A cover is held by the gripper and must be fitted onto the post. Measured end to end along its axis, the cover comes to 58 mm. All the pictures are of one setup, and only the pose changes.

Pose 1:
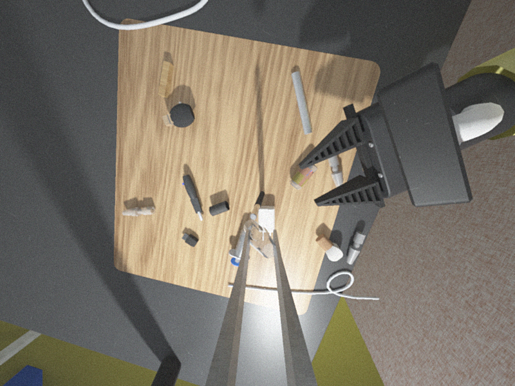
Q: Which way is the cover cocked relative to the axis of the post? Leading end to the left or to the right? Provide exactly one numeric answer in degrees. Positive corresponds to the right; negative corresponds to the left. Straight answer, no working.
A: -16
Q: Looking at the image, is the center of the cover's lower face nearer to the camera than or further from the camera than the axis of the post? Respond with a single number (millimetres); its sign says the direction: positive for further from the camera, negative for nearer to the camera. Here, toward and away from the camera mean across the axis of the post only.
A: -2.4

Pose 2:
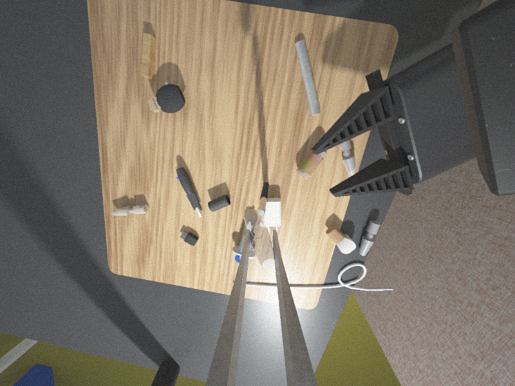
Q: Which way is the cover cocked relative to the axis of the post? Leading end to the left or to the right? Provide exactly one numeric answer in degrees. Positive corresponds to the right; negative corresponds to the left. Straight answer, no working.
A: -20
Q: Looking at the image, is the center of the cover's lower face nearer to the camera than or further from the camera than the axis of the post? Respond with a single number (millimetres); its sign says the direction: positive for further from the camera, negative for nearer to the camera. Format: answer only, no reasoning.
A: 2.0

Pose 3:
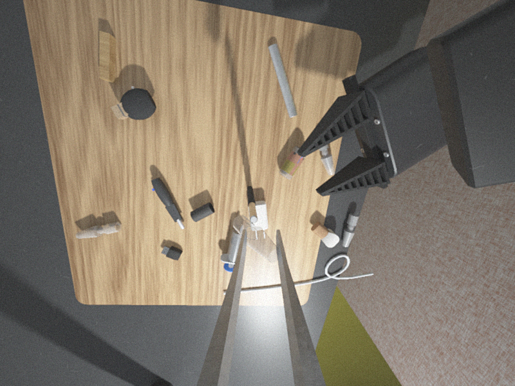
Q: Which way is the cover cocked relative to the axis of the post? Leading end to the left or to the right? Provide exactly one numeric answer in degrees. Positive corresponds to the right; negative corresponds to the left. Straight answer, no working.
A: -24
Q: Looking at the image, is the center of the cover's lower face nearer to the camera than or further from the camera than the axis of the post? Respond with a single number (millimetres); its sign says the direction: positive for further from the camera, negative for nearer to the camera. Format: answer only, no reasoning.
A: 0.6

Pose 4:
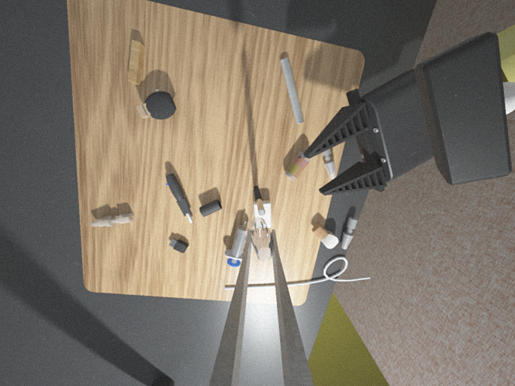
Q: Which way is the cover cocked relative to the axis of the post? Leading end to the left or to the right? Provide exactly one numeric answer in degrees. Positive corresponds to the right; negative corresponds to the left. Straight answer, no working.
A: -1
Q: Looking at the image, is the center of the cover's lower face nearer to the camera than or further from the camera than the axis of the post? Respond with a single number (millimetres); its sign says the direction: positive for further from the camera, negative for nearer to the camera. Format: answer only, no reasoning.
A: 3.9
